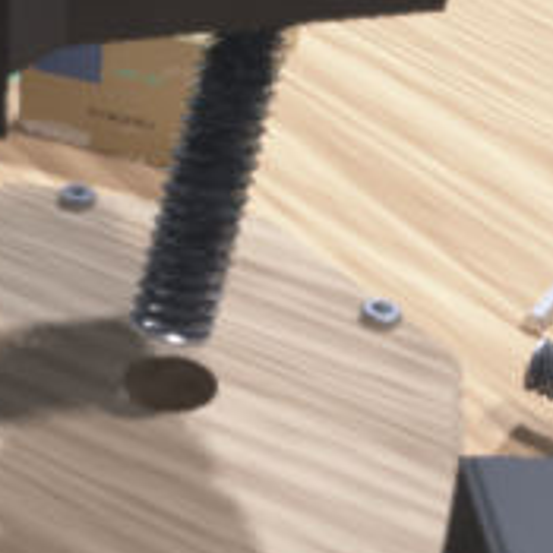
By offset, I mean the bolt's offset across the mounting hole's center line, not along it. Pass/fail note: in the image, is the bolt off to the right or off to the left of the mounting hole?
Off to the left
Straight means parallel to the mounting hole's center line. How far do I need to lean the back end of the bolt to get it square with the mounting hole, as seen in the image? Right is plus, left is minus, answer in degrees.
-9°
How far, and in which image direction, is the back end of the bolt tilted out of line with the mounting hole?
9° to the right
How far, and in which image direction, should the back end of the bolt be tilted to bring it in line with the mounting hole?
9° to the left
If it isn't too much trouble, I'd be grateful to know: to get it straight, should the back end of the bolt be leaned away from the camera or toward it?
Toward
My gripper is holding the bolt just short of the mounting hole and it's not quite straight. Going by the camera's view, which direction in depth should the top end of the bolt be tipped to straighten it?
Toward the camera
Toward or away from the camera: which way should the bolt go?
Away from the camera
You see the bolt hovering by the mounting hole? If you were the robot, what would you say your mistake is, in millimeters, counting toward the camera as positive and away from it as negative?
+3.8 mm
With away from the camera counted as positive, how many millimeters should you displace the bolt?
3.8 mm
